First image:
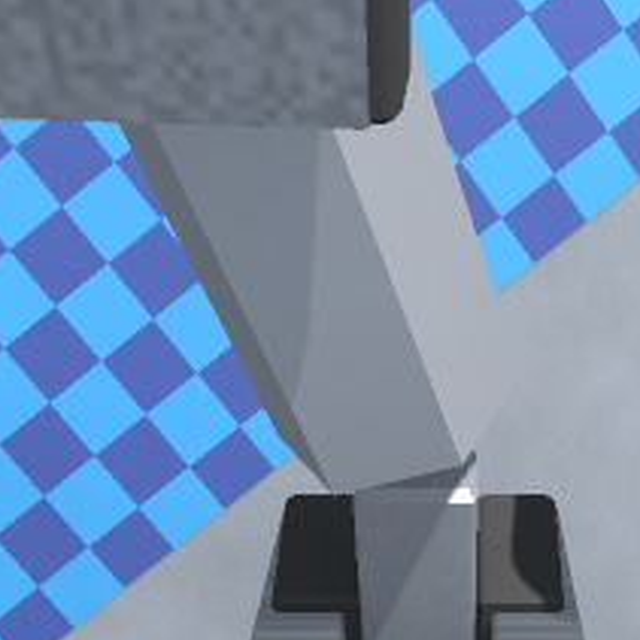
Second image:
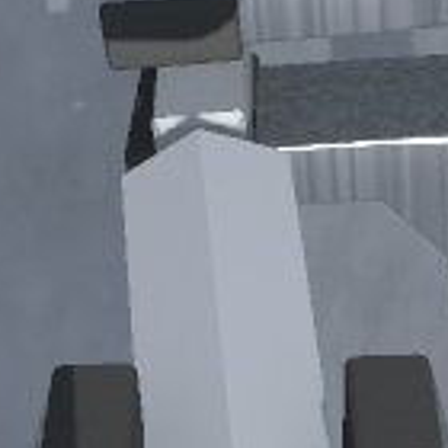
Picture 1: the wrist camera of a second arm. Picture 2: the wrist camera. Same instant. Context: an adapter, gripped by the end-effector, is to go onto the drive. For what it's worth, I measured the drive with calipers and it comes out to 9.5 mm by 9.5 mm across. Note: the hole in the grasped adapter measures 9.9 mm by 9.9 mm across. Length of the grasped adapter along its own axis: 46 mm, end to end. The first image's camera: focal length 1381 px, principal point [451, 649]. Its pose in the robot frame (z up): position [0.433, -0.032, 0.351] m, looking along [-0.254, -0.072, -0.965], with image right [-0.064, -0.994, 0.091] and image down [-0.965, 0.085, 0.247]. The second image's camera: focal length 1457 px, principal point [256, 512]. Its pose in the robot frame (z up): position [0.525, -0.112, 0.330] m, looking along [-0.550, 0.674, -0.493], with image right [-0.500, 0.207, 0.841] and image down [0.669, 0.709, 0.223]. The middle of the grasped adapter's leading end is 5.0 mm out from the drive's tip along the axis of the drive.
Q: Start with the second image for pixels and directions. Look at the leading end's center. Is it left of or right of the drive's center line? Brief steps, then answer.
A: Leading end at [210, 195], drive at [203, 160]
Gap along the axis ≈ 5.0 mm
Pushed straight on, it lands at [211, 169]
Its miss has a component of 8.5 px right
Scale that way ≈ 9.69 px/mm
Offset = 8.5 / 9.69 = 0.9 mm
Final answer: right

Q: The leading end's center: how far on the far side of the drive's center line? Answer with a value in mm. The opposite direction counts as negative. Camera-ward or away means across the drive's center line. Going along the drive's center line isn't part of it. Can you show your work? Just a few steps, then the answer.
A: The second image: leading end at [210, 195], drive at [203, 160]
The first image: leading end at [398, 408], drive at [416, 456]
Let g be the gap along the axis, d the offset away from the second image's camera, and s the offset to the right in the second image
s ≈ 0.9 mm
In the second image it looks 3.4 mm out along the axis: 0.49 g + 0.87 d - 0.01 s = 3.4
In the first image it looks 3.6 mm out along the axis: 0.79 g + 0.11 d - 0.6 s = 3.6
Solving: g = 5.1 mm, d = 1.0 mm
Final answer: 1.0

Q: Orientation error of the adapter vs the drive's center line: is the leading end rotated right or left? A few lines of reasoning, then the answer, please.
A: Leading end at [210, 195]
20 mm back along its center line: [228, 353]
If it were straight, that would be at [207, 310]
The difference has a component of 22.0 px right
At about 10.82 px/mm, that's 22.0 / 10.82 = 2.0 mm
Its rear end leans asin(2.0 / 20) = 6° that way, so its leading end points left
Final answer: left

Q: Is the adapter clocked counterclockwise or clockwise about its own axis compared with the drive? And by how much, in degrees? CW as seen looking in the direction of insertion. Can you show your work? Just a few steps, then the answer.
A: Across its leading end, its midline runs from [129, 207] to [292, 183]
Matched to the drive, that would run from [129, 205] to [292, 184]
So it's rolled about 1° counterclockwise
Final answer: 1 degree counterclockwise

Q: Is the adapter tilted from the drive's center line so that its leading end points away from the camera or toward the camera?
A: toward

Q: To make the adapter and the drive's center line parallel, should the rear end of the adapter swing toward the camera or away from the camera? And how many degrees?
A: 16 degrees toward

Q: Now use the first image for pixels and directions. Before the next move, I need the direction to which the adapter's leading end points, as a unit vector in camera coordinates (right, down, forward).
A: [0.28, 0.62, 0.73]

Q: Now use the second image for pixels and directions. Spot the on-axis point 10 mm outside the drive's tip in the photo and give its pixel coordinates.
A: [201, 211]

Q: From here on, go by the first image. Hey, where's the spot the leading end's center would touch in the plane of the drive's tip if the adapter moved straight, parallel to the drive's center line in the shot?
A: [400, 462]
